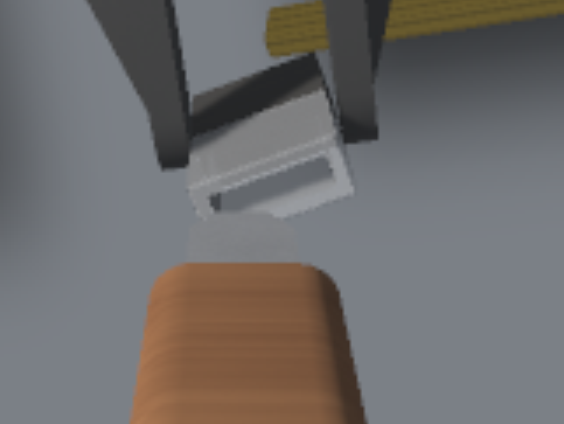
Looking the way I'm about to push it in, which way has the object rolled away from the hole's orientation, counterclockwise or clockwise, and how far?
Clockwise, 21°.
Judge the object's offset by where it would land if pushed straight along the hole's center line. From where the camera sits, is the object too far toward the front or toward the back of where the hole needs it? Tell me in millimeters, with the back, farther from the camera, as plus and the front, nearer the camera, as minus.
+1.0 mm
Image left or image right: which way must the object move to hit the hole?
Image right
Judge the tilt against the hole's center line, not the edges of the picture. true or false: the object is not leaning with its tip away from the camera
false
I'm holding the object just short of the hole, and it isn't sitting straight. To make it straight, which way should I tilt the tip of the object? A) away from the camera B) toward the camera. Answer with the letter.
B
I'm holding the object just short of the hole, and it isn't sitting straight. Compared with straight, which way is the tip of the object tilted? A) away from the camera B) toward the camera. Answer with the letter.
A
